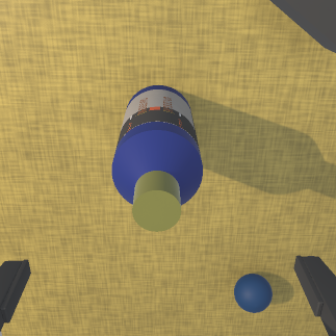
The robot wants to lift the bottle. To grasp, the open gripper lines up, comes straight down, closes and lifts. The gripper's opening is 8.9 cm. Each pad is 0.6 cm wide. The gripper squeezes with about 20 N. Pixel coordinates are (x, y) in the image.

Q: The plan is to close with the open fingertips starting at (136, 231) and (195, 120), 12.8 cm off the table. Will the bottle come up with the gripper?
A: Yes.
